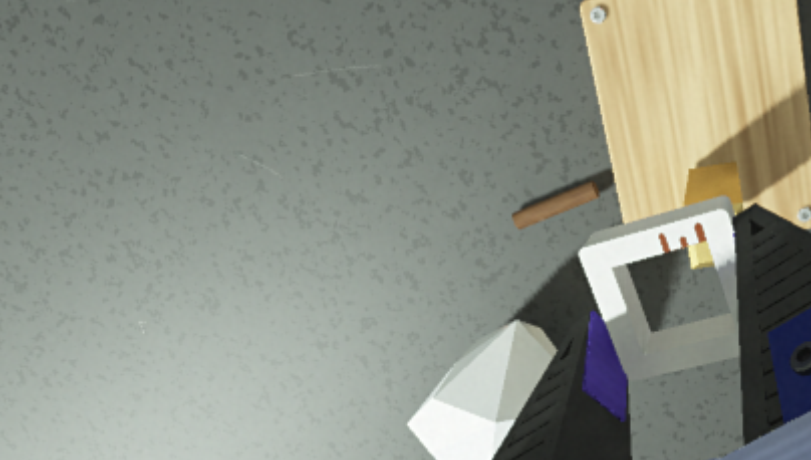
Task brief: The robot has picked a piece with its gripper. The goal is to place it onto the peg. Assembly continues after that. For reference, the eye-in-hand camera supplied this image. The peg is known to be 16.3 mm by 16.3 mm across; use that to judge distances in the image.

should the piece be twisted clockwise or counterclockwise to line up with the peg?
clockwise
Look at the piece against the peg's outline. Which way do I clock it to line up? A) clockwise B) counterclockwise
A
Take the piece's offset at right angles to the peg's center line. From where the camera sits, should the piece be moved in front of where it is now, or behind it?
behind
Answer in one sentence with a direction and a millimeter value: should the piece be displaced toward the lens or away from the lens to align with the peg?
It should be displaced 8.7 mm away from the lens.
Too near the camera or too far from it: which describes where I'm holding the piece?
Too near the camera.
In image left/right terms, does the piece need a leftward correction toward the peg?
No
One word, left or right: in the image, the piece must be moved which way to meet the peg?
right
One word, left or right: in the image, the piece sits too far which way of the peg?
left
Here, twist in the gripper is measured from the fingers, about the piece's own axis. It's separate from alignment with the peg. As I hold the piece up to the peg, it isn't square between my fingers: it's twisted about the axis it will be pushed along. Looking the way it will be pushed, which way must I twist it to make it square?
Counterclockwise
